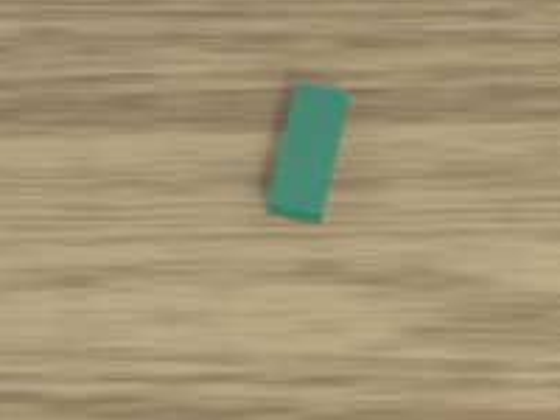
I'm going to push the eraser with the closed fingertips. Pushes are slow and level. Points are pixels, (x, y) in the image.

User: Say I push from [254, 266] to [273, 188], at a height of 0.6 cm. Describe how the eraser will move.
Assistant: It slides, and turns clockwise by about 10° (seen from above).

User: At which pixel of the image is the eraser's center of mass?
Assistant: [308, 153]
